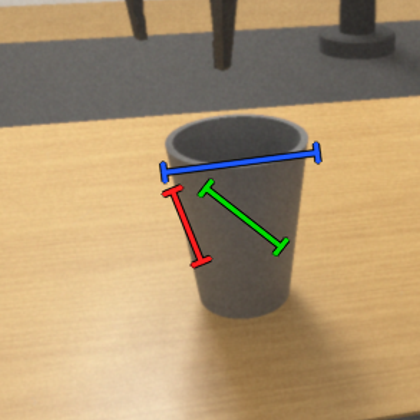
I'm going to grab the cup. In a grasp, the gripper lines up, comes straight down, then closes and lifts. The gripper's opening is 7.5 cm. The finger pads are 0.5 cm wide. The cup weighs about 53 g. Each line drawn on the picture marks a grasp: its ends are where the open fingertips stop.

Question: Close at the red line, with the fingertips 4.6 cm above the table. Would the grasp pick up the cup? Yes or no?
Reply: No
